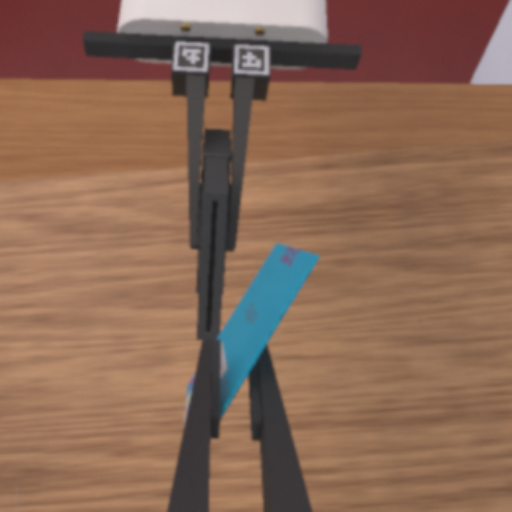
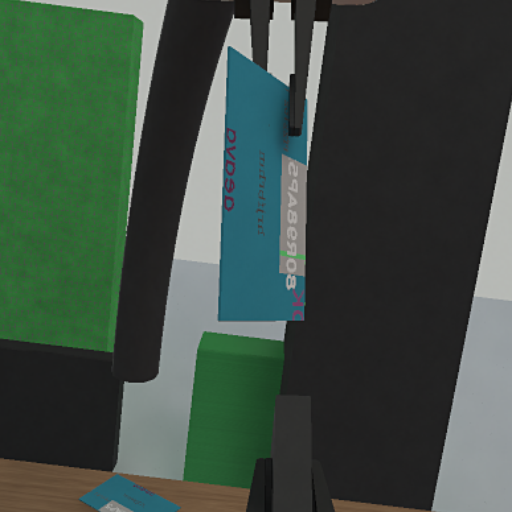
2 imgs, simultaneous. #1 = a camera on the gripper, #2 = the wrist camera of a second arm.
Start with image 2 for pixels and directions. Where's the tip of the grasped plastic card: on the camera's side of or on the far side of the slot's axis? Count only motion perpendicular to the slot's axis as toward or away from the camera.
camera's side

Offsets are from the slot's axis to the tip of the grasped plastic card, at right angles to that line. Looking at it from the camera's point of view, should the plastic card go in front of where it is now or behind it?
behind

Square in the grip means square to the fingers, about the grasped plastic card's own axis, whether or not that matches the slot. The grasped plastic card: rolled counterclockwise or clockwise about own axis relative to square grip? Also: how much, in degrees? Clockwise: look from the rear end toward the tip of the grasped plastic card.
clockwise, 31°

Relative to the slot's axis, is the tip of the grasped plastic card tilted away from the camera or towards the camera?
away

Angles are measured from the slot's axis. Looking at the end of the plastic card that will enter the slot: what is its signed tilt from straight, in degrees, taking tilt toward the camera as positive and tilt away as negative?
-26°

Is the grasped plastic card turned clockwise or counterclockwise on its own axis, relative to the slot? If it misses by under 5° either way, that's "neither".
clockwise

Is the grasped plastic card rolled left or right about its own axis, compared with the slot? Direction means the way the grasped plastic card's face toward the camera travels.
left
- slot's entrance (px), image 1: [211, 268]
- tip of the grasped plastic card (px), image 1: [233, 313]
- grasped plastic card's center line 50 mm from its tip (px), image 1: [242, 337]
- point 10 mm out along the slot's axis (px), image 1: [211, 282]
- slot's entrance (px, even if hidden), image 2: [287, 427]
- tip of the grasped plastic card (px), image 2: [266, 321]
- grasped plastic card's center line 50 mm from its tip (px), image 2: [269, 174]
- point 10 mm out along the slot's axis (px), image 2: [288, 395]
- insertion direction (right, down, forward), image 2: [-0.03, 0.83, -0.56]
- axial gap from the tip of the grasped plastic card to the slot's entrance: 0.0338 m
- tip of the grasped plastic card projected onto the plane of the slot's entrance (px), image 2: [262, 423]
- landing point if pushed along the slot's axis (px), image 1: [232, 262]
